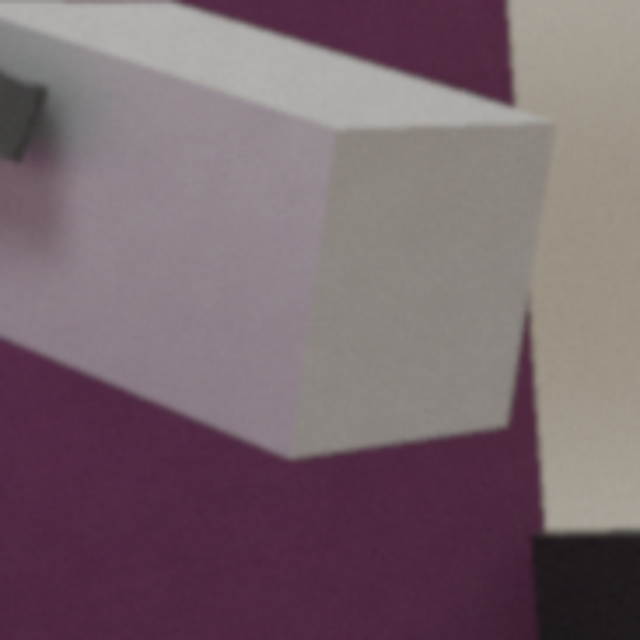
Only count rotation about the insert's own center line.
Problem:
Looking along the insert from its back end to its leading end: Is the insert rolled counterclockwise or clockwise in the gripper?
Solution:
clockwise
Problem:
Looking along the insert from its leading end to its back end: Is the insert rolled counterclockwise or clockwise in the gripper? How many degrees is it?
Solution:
21° counterclockwise
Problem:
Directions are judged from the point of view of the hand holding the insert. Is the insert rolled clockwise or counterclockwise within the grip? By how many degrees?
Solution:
21° clockwise
